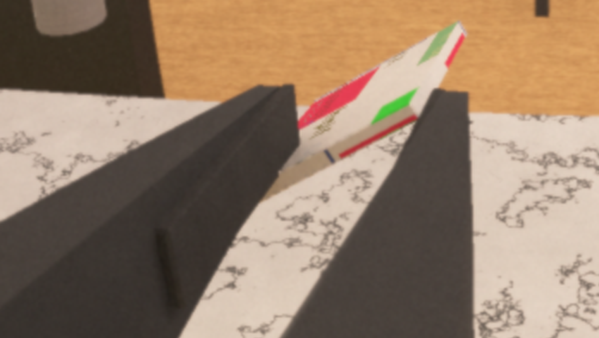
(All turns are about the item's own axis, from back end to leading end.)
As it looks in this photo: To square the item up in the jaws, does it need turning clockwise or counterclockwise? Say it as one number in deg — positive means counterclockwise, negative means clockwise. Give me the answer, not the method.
-30
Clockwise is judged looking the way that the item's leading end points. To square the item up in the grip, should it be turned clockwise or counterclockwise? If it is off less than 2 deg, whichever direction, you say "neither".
Clockwise
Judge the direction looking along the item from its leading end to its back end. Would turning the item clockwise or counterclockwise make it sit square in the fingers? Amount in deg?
Counterclockwise, 30 deg
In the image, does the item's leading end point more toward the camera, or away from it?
Away
